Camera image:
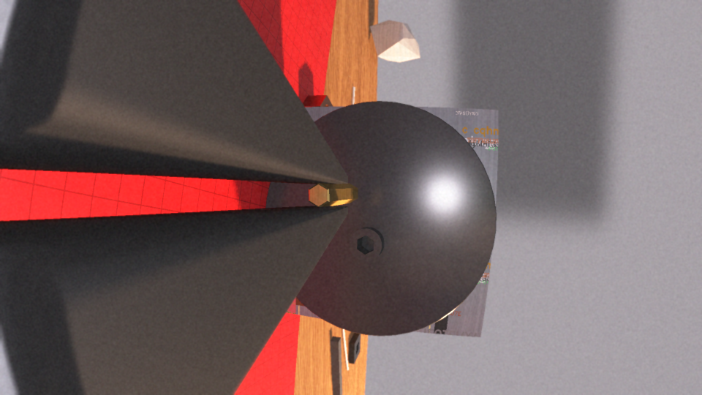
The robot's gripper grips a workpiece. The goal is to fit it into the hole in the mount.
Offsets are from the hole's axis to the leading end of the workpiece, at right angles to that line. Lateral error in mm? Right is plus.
-5.1 mm
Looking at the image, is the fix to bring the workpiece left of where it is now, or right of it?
The fix is to bring it right.
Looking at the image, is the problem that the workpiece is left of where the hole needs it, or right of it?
It's left of it.
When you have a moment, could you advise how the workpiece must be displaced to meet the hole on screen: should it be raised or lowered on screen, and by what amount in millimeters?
Lowered, 23.4 mm
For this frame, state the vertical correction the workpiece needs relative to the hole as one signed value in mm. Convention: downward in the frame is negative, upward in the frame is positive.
-23.4 mm
